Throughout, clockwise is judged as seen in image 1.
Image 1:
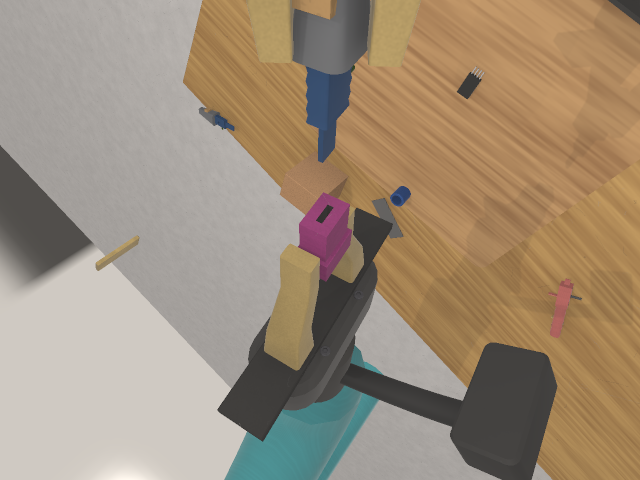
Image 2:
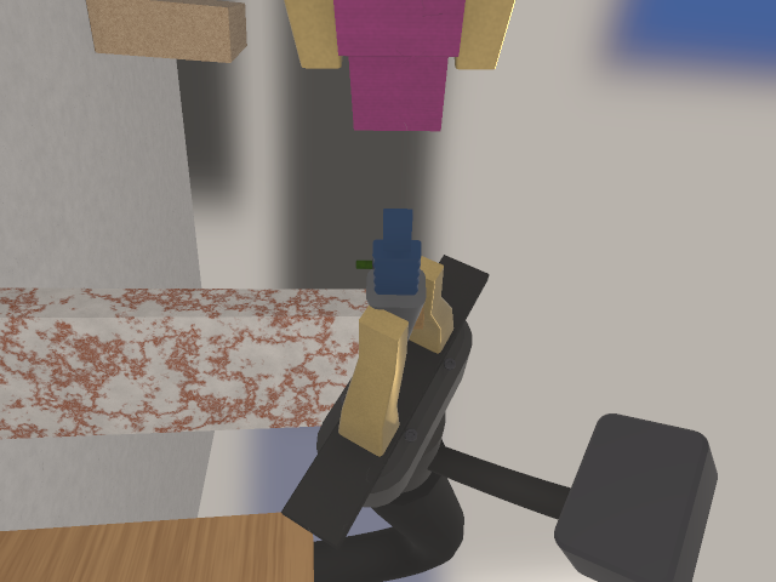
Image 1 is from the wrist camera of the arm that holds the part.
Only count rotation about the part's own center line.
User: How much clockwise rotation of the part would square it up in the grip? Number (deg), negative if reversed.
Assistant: -28
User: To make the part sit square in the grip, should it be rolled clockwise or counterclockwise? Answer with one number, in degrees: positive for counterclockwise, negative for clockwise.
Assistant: 28
